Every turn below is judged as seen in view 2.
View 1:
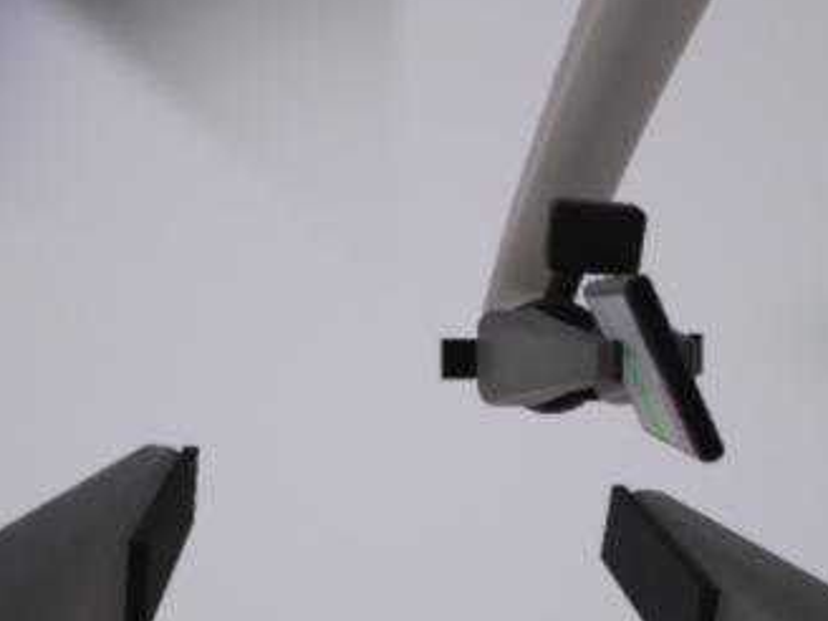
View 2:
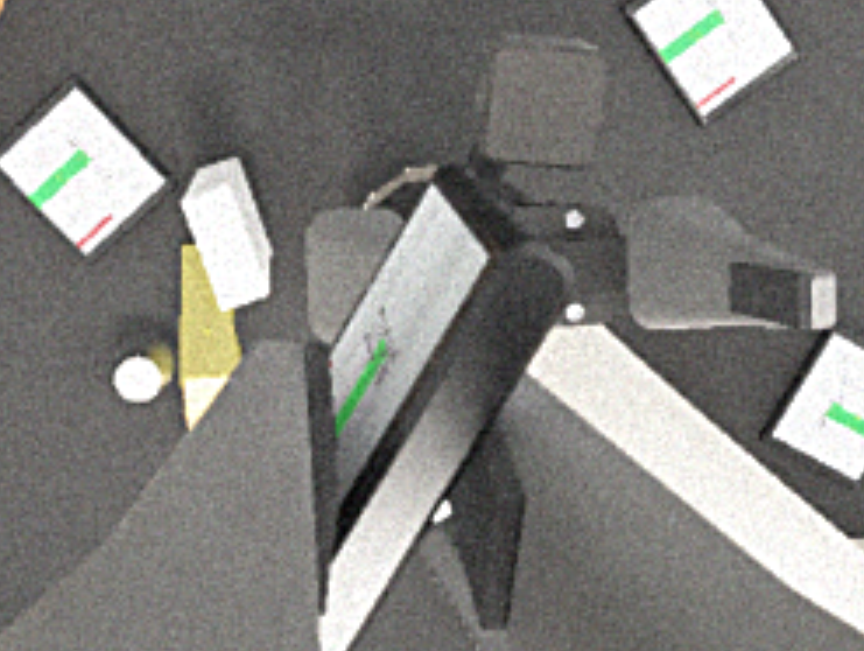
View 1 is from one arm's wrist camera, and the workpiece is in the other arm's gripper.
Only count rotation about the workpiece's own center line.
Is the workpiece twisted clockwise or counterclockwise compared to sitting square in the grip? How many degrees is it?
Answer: 24 degrees clockwise

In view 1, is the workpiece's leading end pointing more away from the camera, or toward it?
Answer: toward

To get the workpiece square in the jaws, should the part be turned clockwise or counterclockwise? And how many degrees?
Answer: 24 degrees counterclockwise

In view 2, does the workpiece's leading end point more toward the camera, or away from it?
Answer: away
